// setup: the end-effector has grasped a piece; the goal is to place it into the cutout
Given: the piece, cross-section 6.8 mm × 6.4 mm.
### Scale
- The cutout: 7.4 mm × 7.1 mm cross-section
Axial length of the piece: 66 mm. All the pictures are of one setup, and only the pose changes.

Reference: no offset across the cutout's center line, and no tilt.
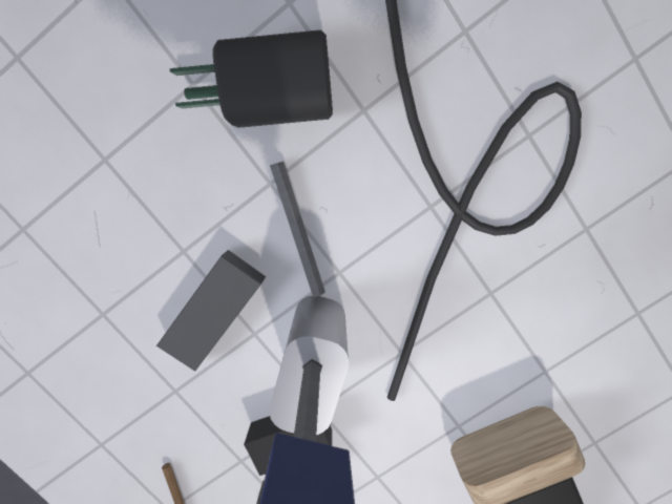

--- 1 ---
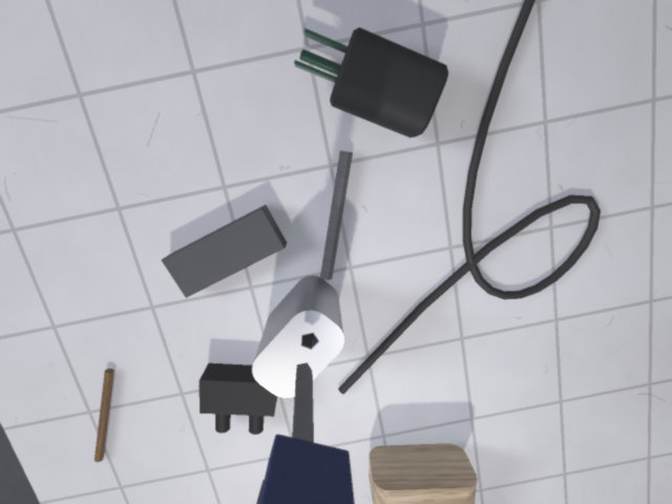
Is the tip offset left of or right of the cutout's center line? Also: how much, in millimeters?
Left, 1.7 mm
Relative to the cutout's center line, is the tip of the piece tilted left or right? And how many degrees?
Left, 2°
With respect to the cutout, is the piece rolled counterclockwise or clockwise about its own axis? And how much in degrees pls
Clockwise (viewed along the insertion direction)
Clockwise, 2°
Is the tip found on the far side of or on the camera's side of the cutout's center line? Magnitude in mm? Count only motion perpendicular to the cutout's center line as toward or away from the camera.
Far side, 4.4 mm
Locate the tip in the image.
[303, 369]
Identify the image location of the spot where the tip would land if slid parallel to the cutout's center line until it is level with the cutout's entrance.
[305, 350]
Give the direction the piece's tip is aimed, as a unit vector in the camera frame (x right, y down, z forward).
[-0.07, -0.22, 0.97]

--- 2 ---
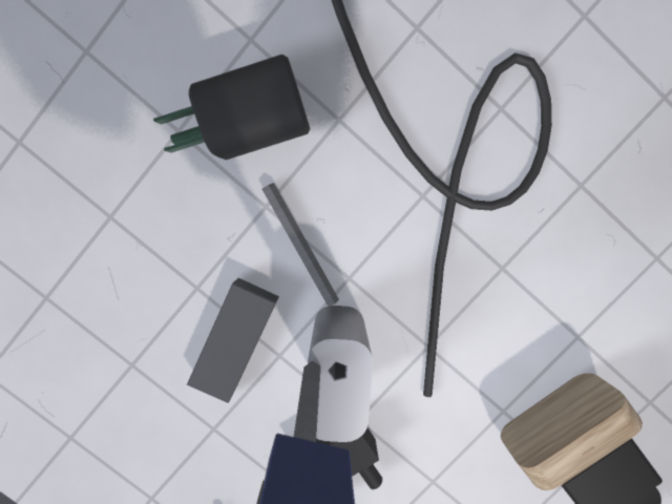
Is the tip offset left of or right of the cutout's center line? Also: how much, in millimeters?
Left, 10.2 mm
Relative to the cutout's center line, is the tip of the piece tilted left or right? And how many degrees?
Left, 1°
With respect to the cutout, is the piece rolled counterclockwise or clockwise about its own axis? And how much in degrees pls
Clockwise, 12°
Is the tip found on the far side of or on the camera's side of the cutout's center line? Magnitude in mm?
Camera's side, 0.5 mm
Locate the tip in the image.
[312, 369]
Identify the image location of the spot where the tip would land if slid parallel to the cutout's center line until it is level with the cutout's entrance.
[312, 368]
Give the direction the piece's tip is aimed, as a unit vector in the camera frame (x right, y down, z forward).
[-0.01, -0.22, 0.98]

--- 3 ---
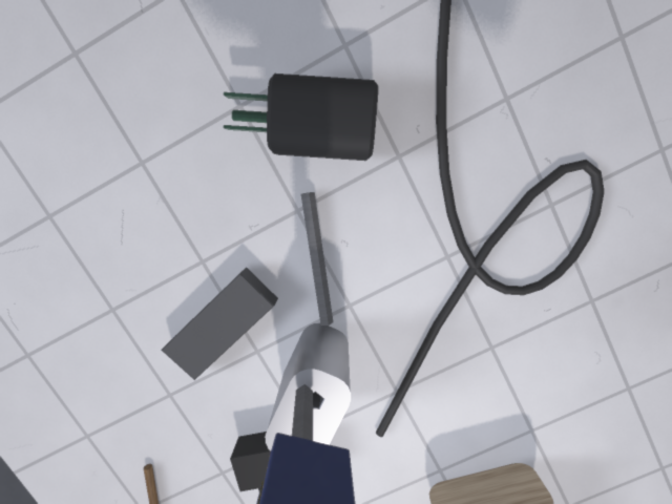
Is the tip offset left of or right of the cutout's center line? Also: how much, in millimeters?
Left, 4.5 mm
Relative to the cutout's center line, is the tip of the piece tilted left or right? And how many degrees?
Left, 3°
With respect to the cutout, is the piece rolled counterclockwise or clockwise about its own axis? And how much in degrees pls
Counterclockwise, 2°
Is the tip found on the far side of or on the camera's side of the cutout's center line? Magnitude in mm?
Camera's side, 4.1 mm
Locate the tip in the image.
[304, 392]
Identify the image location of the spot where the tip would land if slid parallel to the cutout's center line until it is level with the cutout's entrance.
[304, 390]
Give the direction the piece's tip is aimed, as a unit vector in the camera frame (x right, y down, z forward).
[-0.06, -0.05, 1.00]

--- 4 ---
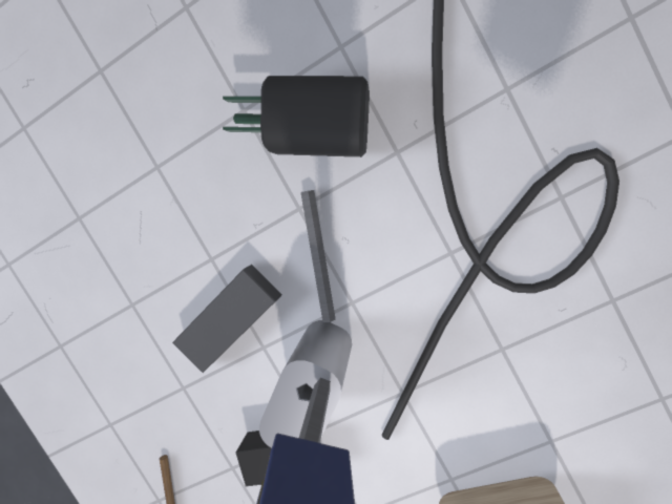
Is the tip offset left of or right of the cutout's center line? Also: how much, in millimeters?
Right, 5.6 mm
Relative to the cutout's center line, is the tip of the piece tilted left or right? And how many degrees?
Left, 2°
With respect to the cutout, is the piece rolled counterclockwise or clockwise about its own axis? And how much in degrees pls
Counterclockwise, 21°
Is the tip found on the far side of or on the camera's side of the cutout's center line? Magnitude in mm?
Camera's side, 7.0 mm
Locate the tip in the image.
[323, 385]
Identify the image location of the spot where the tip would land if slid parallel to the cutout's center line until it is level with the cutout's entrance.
[323, 383]
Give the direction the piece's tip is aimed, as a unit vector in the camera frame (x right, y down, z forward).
[0.07, -0.10, 0.99]

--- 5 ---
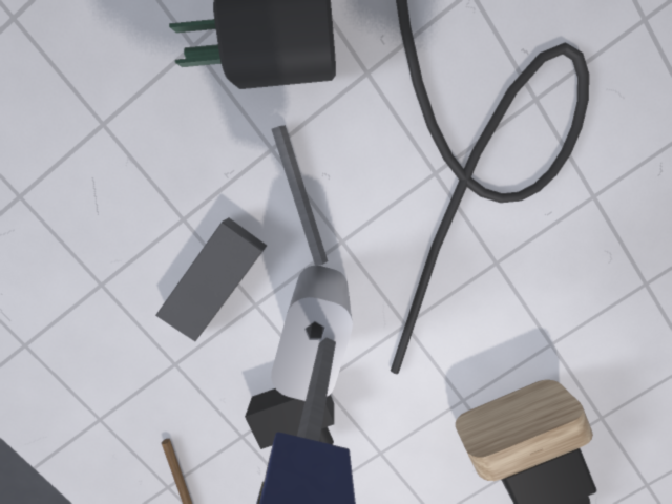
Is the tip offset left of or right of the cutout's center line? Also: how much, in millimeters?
Right, 5.2 mm
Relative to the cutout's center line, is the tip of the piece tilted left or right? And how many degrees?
Right, 5°
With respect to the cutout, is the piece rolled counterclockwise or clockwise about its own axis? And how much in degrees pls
Counterclockwise, 7°
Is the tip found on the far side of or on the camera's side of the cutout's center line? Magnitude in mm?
Far side, 4.6 mm
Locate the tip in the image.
[328, 344]
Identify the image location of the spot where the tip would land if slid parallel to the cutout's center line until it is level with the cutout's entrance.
[328, 343]
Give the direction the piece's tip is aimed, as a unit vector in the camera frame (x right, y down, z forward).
[0.10, -0.39, 0.91]

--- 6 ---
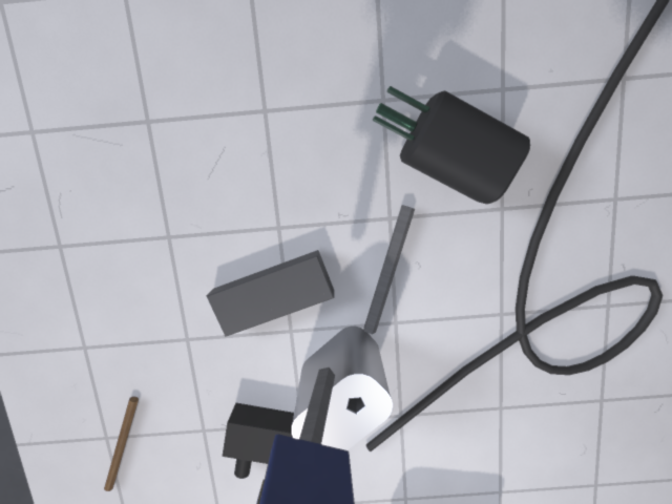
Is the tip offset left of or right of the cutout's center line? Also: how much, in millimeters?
Left, 11.6 mm
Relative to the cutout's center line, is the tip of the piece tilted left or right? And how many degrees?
Right, 5°
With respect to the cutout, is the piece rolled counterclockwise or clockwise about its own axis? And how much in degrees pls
Counterclockwise, 11°
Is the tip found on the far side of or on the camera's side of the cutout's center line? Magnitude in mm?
Camera's side, 15.6 mm
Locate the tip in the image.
[326, 374]
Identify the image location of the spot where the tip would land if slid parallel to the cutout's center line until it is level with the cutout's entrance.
[326, 371]
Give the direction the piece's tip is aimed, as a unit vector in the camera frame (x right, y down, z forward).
[0.10, -0.18, 0.98]

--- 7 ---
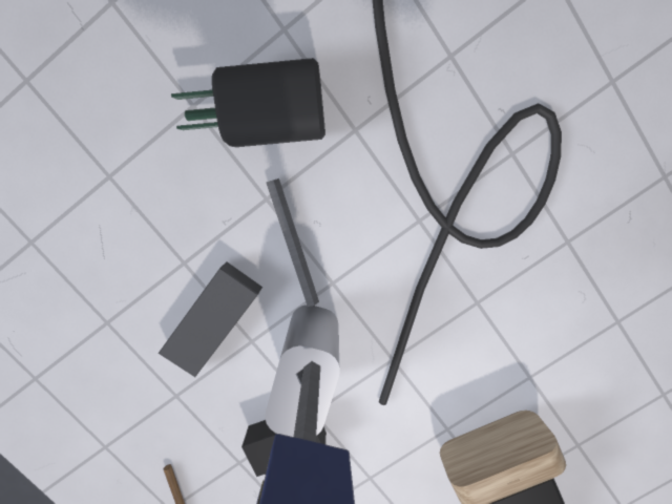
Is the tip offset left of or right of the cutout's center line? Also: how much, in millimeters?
Right, 2.4 mm
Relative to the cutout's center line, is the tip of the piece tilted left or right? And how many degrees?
0°
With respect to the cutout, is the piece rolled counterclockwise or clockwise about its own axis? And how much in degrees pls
Counterclockwise, 1°
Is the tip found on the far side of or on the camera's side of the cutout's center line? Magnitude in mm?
Camera's side, 8.3 mm
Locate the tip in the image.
[312, 369]
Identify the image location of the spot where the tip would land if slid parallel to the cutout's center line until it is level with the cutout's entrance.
[313, 358]
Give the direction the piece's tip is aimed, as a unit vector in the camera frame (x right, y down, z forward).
[-0.01, -0.22, 0.98]
